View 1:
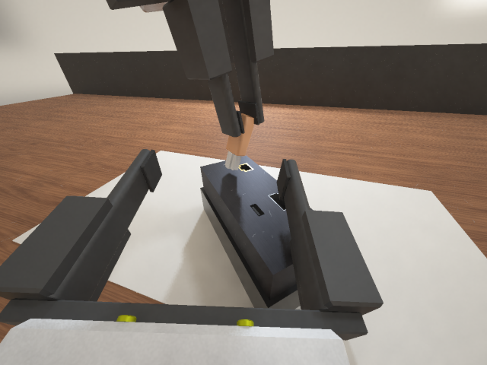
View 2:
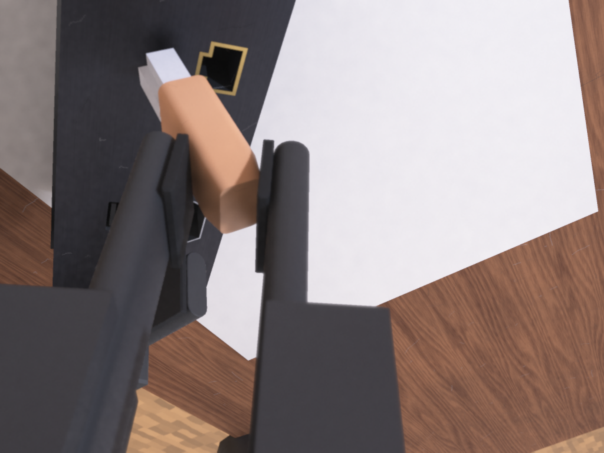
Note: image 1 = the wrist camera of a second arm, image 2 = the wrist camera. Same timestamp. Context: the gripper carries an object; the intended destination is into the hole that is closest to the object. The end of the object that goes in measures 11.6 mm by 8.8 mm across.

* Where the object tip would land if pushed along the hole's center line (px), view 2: (161, 60)
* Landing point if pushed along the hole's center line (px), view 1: (231, 171)
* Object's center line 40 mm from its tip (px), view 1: (242, 124)
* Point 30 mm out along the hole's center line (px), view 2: (235, 143)
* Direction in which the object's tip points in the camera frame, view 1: [-0.27, 0.87, 0.42]
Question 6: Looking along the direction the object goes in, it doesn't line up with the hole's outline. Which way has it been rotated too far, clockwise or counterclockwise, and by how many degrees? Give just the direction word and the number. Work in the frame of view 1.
counterclockwise 13
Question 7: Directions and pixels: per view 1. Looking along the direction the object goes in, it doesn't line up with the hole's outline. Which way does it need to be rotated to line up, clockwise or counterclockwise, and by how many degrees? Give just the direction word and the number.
clockwise 13
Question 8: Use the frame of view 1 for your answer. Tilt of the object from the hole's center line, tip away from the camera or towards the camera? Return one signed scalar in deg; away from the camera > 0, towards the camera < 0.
-8
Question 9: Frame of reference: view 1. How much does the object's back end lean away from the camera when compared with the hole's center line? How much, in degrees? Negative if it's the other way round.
+8
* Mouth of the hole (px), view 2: (223, 69)
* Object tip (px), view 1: (231, 167)
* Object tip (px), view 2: (161, 70)
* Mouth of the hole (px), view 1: (245, 167)
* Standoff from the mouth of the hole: 0.44 cm
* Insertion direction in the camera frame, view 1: [0.01, 0.83, 0.56]
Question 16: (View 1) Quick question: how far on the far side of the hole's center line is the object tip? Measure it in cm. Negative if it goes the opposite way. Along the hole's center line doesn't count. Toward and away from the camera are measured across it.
-0.73
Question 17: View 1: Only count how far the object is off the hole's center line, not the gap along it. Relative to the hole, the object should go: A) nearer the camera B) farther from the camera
B
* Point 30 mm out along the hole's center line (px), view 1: (245, 137)
